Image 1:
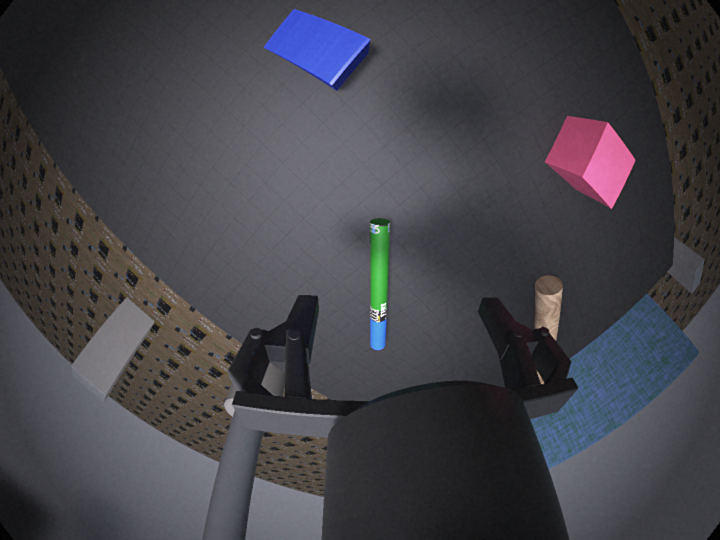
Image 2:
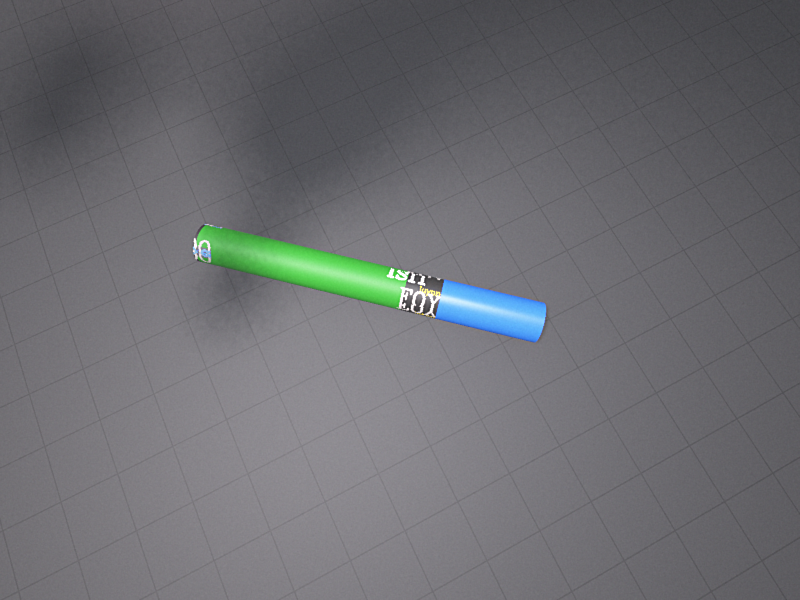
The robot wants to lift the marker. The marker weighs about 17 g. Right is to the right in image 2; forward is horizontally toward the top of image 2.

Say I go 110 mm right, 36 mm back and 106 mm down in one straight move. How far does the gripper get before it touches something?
All the way
